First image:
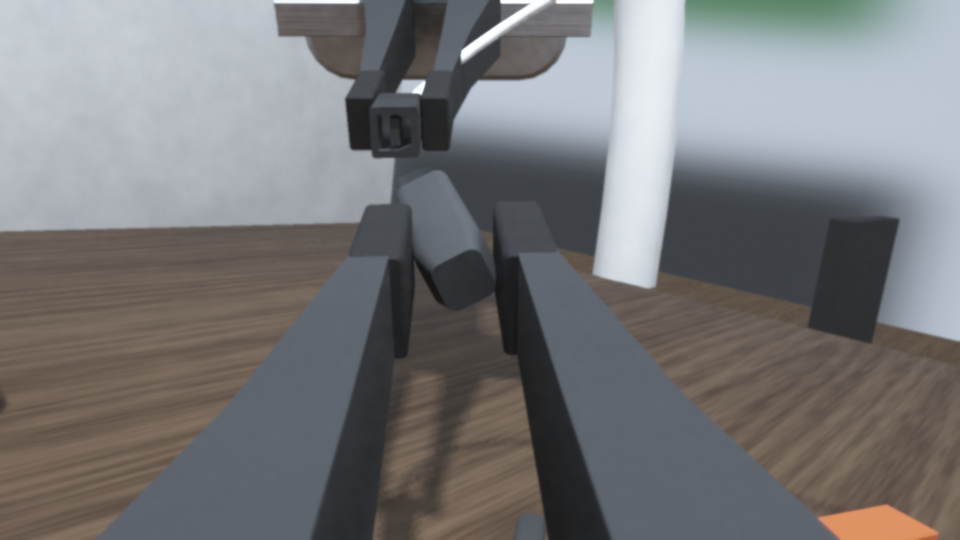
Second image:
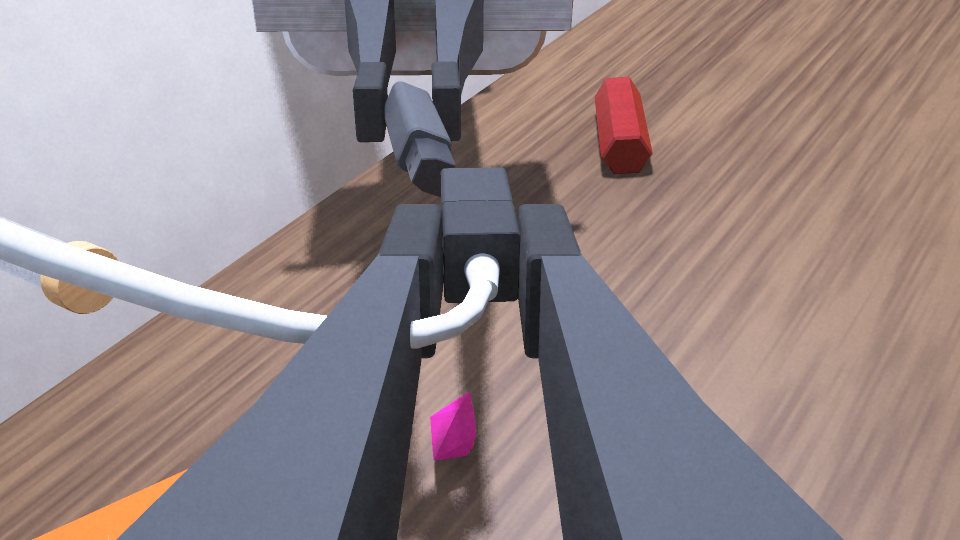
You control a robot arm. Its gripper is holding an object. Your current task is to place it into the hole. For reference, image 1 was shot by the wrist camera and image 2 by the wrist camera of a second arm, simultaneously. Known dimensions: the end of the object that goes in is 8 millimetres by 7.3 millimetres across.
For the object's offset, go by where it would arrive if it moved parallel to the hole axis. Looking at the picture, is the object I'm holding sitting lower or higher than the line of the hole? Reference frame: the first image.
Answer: lower
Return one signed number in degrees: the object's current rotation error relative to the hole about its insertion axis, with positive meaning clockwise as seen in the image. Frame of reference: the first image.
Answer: -24
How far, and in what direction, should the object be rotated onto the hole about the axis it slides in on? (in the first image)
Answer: 24 degrees clockwise
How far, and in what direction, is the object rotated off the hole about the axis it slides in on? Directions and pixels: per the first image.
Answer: 24 degrees counterclockwise
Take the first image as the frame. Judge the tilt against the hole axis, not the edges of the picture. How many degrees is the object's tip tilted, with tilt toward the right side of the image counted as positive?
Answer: -8°
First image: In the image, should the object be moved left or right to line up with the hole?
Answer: Left
